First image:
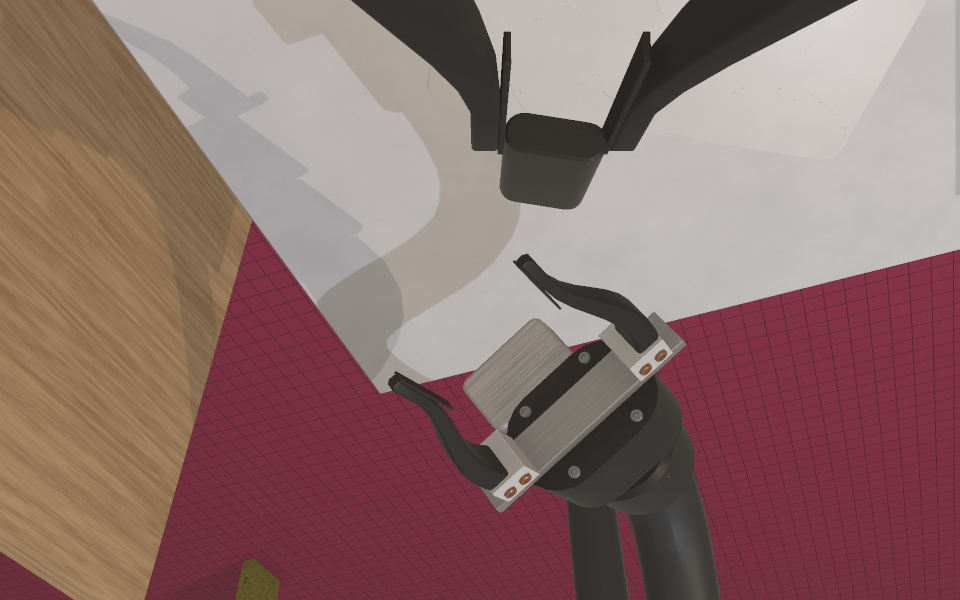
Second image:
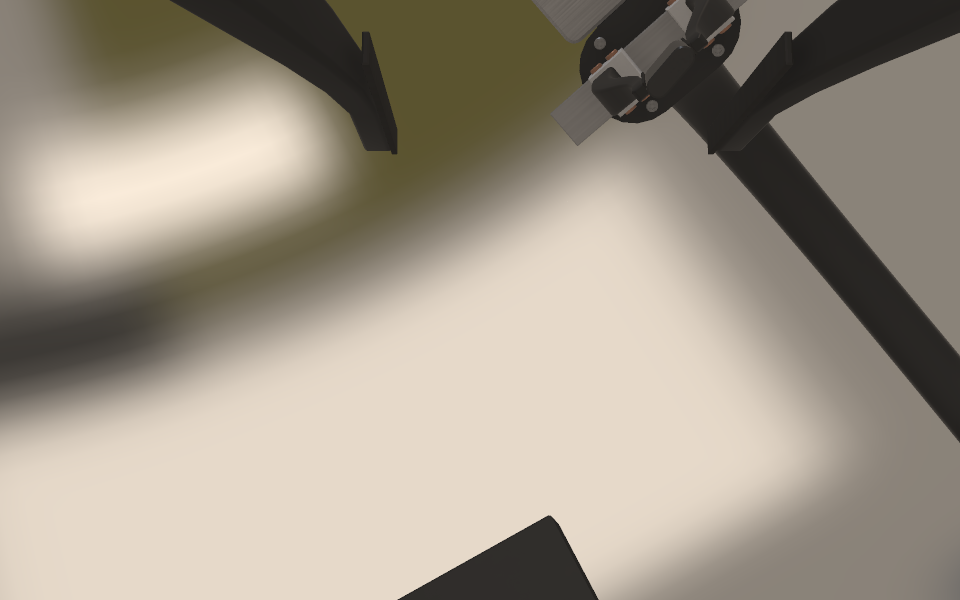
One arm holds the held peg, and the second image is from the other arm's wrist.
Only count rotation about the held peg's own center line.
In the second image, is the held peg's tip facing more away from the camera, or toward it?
Toward
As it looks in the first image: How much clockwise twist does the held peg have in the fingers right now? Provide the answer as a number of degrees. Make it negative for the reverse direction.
9
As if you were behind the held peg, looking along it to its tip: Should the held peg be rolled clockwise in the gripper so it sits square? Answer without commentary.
No
